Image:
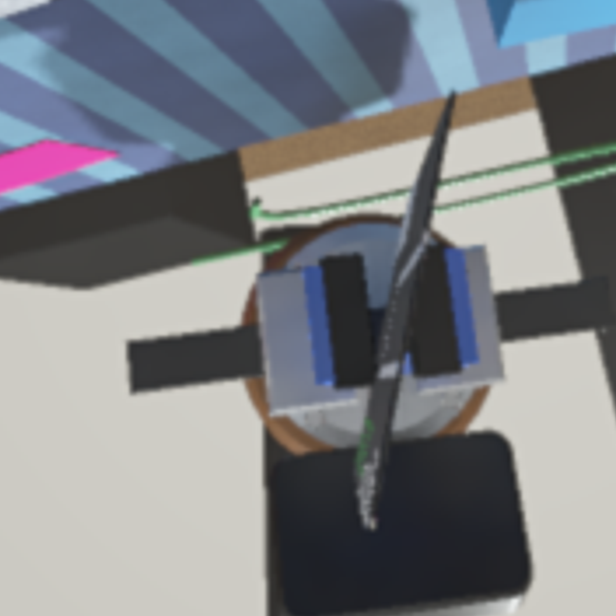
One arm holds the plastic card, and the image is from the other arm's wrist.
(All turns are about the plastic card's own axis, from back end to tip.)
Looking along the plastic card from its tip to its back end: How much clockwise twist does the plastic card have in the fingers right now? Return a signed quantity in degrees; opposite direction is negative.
19
